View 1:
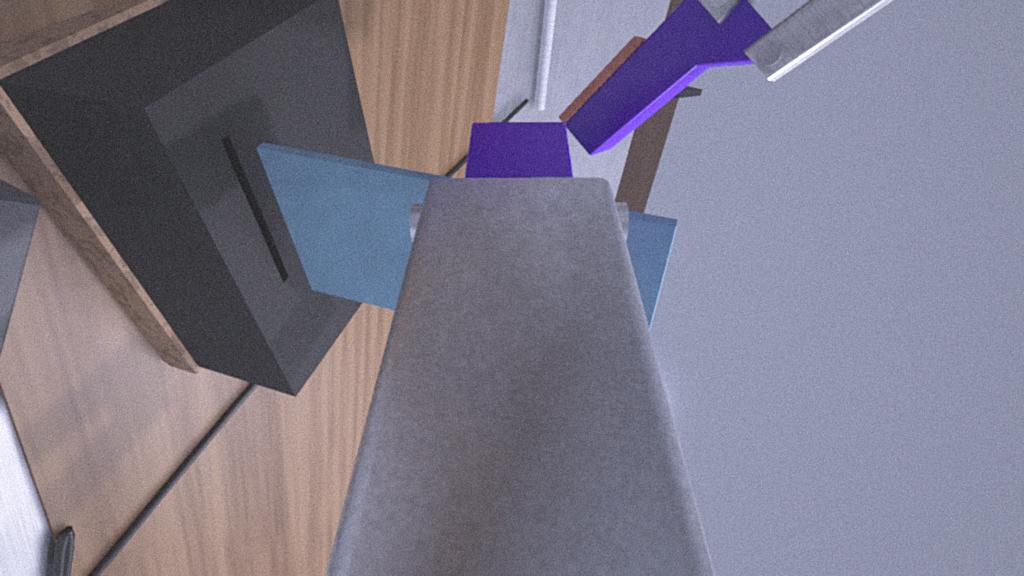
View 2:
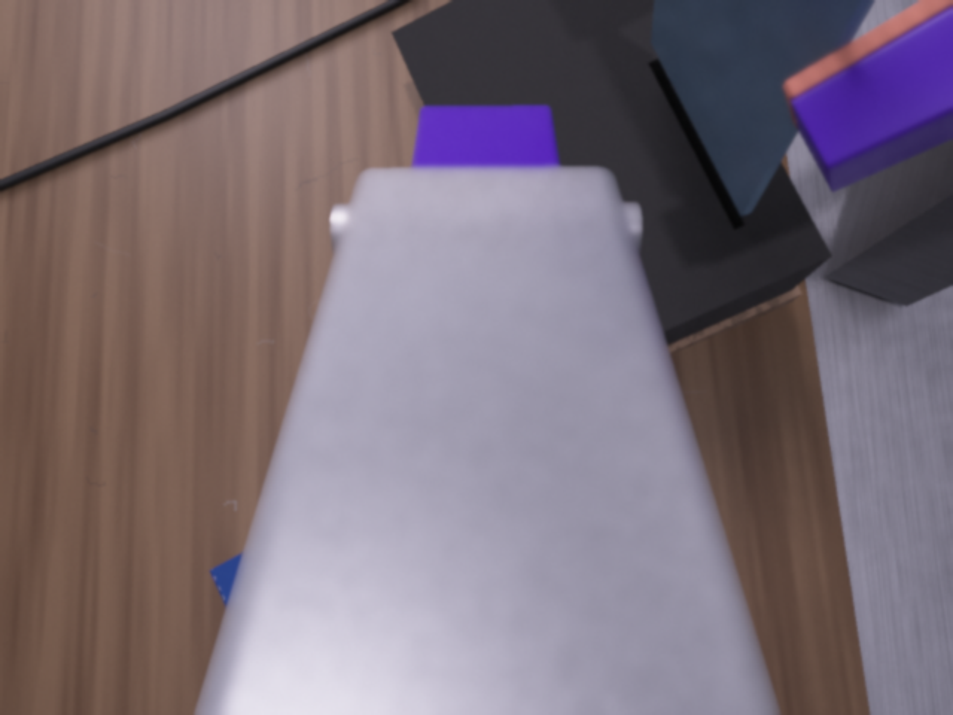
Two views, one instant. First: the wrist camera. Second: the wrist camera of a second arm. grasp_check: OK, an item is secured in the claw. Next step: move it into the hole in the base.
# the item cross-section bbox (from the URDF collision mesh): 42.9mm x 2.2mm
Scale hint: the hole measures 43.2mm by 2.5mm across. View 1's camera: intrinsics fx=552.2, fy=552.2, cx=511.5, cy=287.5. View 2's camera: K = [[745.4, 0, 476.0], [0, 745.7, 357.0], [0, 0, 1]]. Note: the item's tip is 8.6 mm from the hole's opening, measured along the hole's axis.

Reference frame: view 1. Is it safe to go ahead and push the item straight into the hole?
Yes. It's lined up and straight, so slide it straight in.
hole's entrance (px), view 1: (259, 216)
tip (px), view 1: (289, 224)
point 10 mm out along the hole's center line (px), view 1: (294, 225)
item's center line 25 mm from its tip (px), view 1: (383, 245)
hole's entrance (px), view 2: (695, 142)
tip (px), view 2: (699, 125)
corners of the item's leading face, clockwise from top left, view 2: (650, 43), (660, 38), (751, 212), (741, 217)
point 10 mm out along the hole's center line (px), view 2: (700, 123)
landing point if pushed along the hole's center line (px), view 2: (695, 141)
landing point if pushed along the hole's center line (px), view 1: (259, 217)
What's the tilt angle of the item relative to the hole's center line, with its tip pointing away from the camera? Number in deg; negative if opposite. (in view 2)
0
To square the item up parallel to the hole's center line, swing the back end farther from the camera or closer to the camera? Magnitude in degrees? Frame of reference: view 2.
0°
